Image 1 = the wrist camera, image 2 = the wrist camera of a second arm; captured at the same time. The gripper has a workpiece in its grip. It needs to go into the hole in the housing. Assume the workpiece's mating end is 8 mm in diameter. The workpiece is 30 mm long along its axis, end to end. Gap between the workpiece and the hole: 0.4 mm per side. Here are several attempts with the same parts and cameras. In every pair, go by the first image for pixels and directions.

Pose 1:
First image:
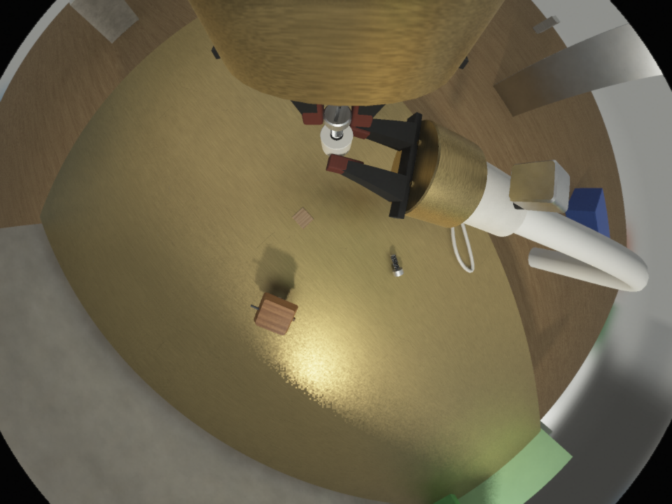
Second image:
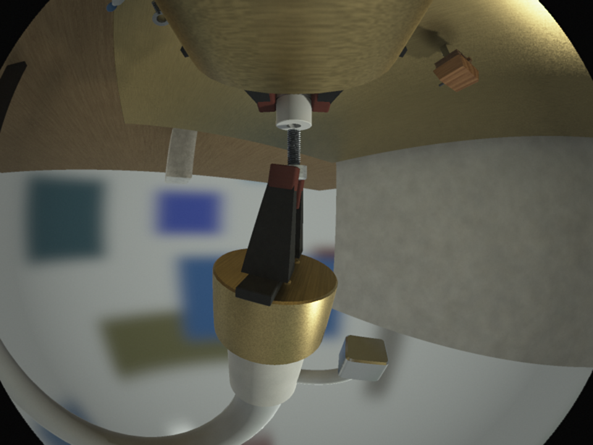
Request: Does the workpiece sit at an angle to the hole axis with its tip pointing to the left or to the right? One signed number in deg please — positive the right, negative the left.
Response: 0

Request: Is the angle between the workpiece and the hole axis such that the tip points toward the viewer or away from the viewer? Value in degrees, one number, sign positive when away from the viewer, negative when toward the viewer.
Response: 0

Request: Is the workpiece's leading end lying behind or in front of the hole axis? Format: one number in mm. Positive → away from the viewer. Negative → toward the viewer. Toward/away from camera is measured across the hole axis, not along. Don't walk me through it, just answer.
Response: 0

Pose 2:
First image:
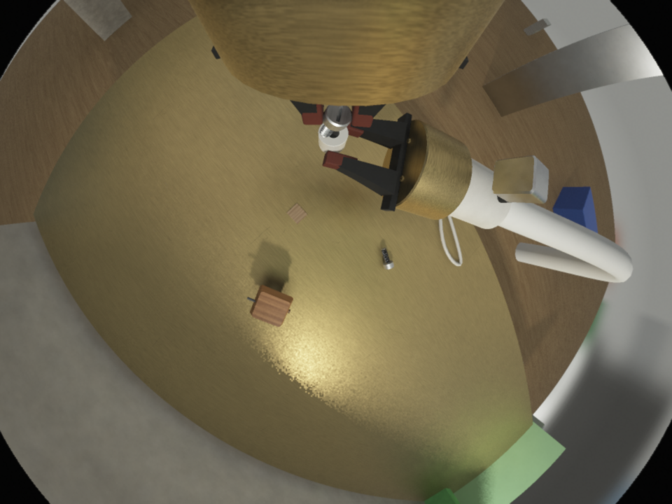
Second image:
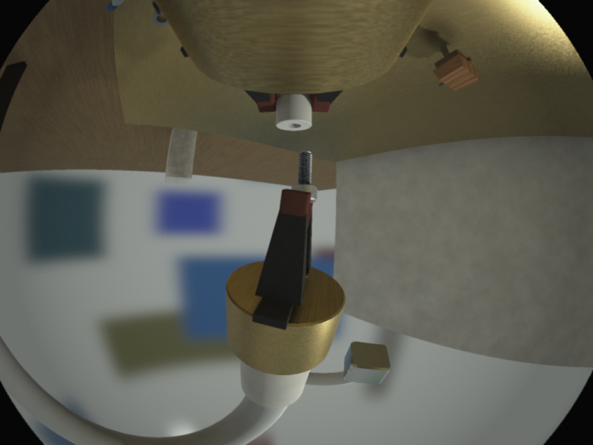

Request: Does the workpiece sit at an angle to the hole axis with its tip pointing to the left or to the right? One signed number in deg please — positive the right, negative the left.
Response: -14

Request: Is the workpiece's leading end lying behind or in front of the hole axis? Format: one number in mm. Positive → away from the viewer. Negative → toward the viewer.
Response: -7

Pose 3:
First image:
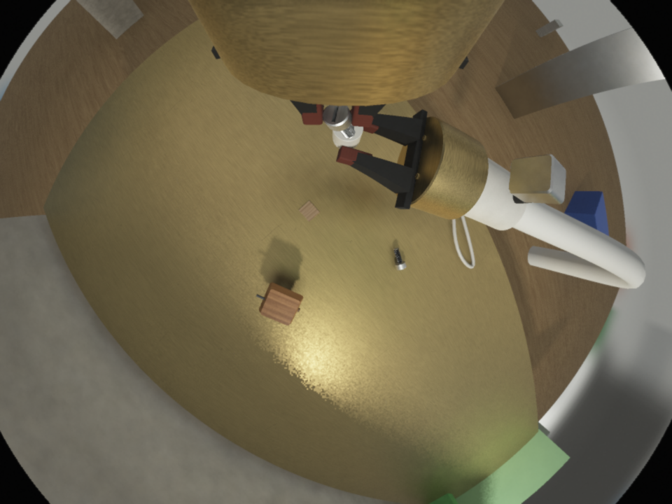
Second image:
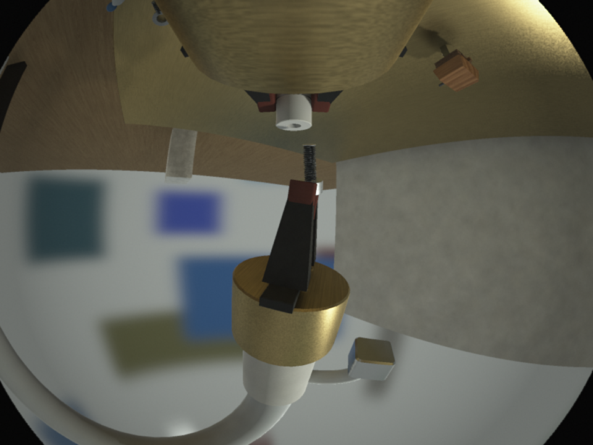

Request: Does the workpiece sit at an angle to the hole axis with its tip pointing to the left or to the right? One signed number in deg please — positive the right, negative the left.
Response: 18

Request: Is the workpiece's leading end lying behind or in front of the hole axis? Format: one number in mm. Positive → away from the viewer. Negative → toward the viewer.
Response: -9

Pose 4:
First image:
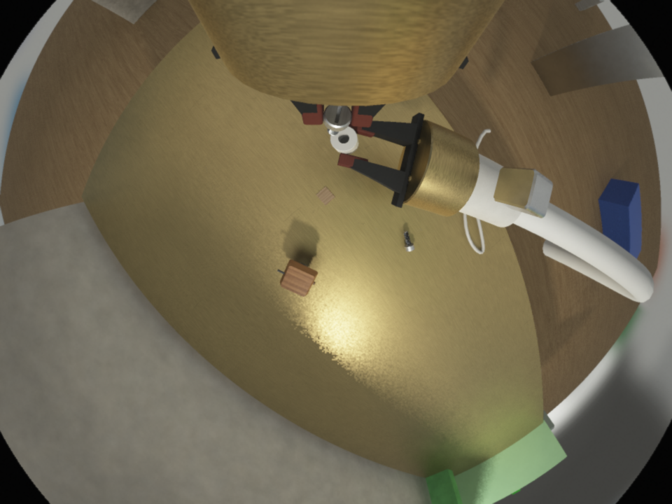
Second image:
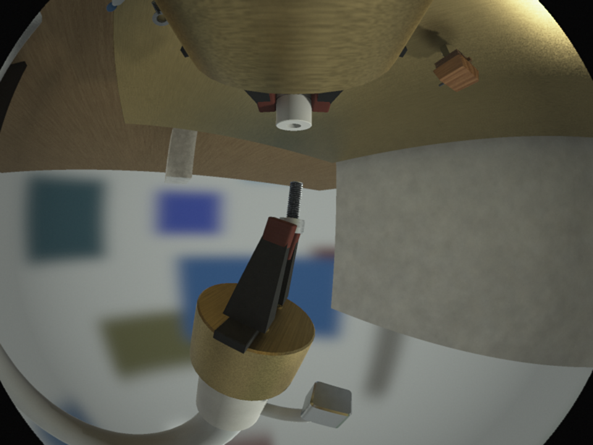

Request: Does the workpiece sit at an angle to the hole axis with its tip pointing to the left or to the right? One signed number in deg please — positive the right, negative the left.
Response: -13

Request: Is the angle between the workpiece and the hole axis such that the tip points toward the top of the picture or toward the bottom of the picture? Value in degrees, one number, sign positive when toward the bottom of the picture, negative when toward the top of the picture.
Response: 4

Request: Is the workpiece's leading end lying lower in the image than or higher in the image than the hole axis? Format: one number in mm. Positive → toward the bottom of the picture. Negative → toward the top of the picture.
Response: 1

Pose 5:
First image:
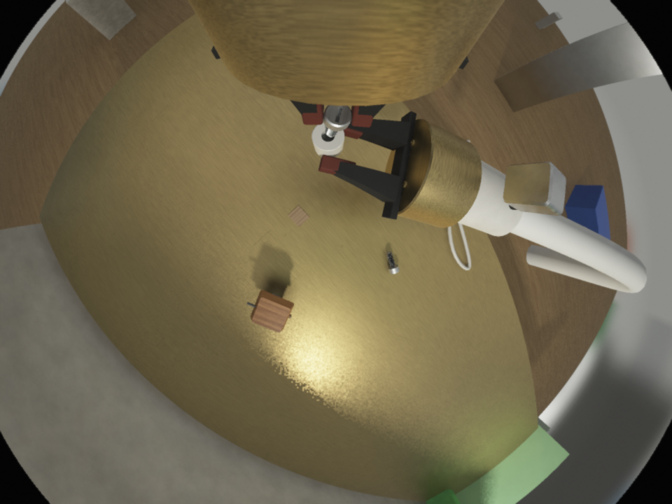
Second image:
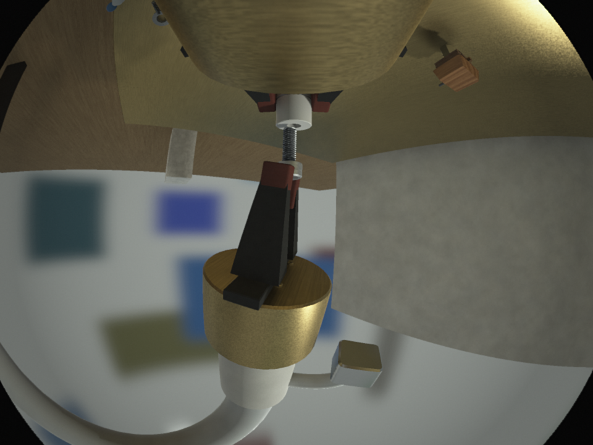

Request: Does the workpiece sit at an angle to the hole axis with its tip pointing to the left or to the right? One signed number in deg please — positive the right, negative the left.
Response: -8

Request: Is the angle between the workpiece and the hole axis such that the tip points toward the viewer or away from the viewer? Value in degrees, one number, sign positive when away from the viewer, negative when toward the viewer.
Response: 1

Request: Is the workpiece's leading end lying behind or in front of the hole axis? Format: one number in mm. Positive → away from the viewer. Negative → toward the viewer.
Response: 2

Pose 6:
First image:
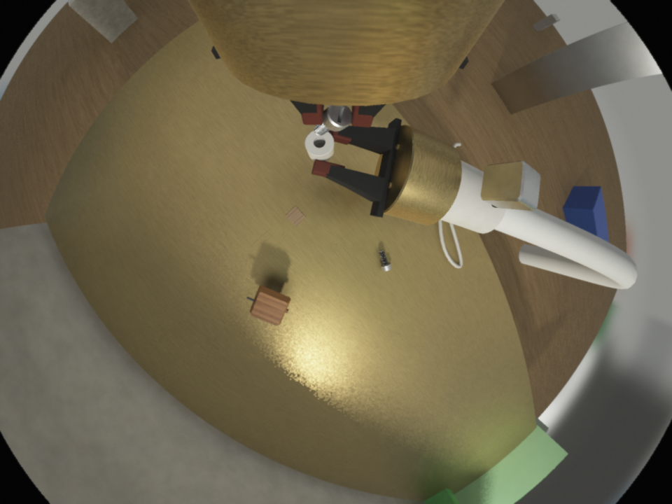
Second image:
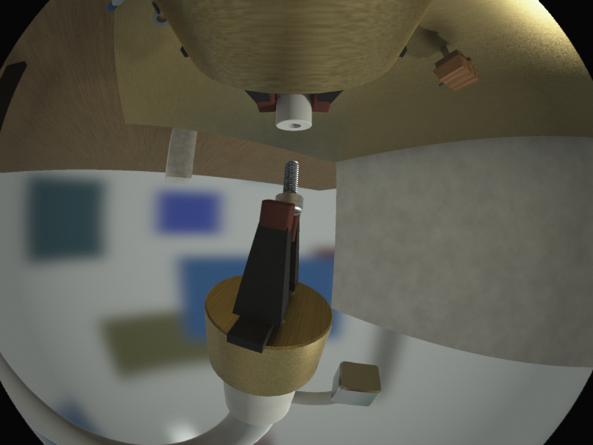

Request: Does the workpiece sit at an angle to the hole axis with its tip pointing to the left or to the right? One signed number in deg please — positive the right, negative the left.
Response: -24

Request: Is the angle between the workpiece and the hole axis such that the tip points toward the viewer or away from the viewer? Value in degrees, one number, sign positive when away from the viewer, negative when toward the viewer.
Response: 7

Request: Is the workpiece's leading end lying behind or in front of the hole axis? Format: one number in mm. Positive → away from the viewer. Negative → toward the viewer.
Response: 1
